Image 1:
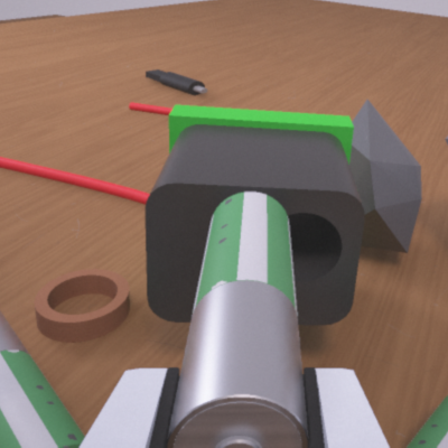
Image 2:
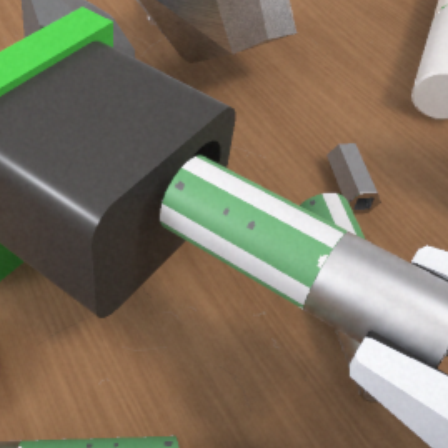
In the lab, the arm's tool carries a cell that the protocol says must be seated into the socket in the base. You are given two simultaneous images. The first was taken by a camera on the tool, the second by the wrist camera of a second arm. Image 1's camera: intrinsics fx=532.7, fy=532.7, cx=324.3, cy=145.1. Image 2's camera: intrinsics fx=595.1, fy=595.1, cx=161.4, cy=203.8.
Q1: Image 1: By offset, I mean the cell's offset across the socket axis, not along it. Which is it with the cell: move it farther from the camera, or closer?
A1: Move it farther from the camera, 10.6 mm.

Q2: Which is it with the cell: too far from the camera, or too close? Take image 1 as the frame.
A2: Too close to the camera, 10.6 mm.

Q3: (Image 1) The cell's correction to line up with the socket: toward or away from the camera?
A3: Away

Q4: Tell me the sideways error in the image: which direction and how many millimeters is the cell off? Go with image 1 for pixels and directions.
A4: Left, 14.4 mm
